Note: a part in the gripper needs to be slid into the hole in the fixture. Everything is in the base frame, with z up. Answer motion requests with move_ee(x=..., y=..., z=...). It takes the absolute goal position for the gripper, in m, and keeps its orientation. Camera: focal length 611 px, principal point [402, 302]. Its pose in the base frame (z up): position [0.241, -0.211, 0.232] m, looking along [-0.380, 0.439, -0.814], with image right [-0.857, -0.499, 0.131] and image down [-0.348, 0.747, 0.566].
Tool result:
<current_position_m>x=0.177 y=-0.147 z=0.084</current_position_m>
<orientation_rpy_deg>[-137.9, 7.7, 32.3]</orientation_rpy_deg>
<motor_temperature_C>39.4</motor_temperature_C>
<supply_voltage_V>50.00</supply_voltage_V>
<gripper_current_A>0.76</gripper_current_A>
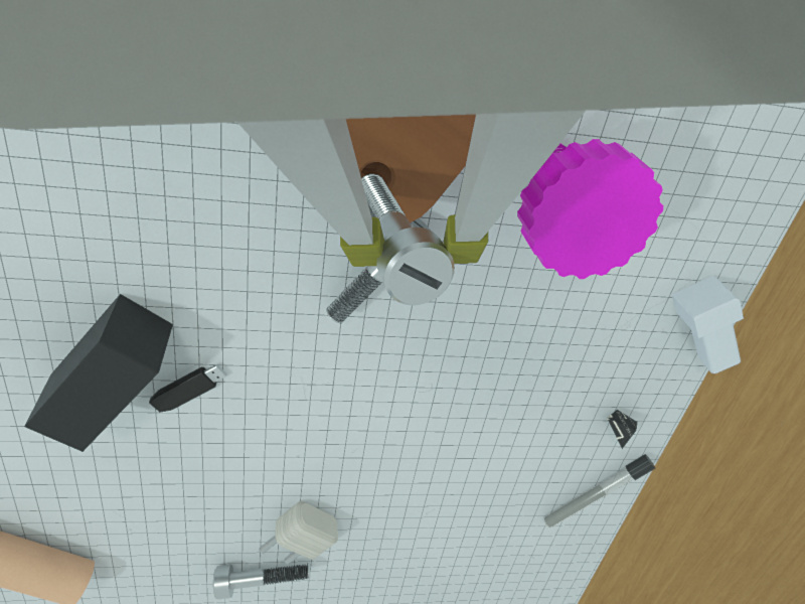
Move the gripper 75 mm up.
move_ee(x=0.177, y=-0.147, z=0.159)
